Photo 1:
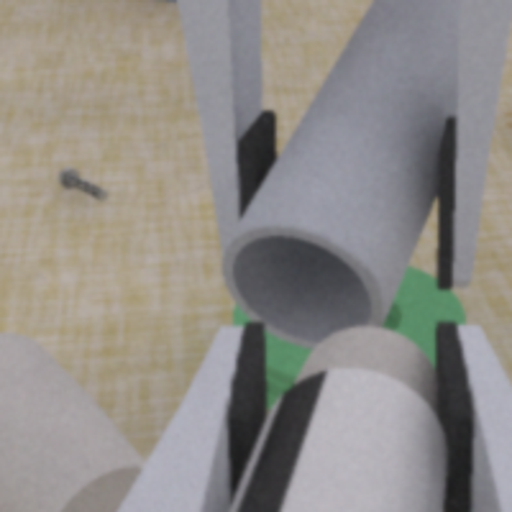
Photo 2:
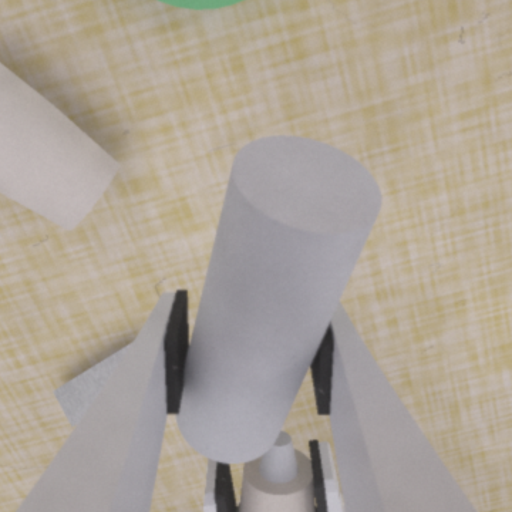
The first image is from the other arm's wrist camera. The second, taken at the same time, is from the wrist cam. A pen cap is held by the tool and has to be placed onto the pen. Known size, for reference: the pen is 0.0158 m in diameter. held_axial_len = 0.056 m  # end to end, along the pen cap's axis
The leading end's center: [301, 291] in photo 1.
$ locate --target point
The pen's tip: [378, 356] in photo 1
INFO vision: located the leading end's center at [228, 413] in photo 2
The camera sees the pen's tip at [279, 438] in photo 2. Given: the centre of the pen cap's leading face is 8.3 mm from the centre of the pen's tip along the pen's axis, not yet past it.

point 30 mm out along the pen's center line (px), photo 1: [404, 251]
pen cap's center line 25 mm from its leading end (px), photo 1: [368, 158]
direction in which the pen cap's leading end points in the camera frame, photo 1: [-0.32, 0.62, -0.71]
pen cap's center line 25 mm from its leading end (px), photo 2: [256, 329]
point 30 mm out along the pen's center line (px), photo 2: [283, 301]
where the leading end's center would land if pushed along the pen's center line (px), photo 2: [228, 449]
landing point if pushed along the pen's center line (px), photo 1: [287, 322]
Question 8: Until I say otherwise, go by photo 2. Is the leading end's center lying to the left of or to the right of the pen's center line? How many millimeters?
9.8 mm left
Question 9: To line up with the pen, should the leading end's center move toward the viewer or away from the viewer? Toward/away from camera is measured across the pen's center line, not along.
away
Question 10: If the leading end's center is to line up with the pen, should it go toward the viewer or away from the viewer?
away
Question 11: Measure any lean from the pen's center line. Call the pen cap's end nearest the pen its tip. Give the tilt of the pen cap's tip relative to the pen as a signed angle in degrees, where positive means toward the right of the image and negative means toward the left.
-11.8°
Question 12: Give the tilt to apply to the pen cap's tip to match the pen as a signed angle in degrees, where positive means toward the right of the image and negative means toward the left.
+11.8°
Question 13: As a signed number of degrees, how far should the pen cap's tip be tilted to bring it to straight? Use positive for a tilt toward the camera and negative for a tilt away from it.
+21.8°
